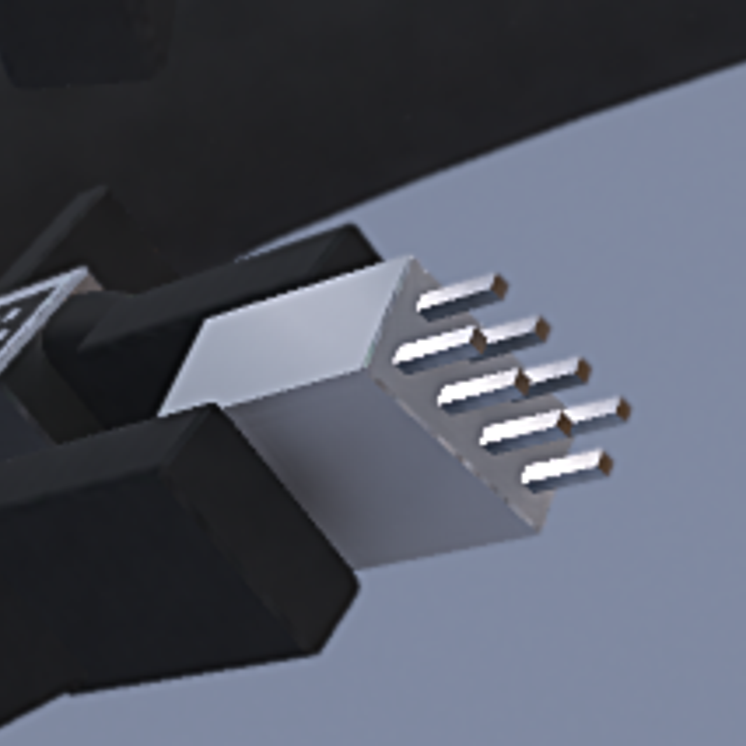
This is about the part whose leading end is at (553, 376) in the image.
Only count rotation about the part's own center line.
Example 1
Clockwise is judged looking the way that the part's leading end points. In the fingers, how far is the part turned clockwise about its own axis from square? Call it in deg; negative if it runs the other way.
+11
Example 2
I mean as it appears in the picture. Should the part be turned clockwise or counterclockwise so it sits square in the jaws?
Clockwise
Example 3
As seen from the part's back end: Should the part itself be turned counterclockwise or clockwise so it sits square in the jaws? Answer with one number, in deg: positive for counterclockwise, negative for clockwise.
+11
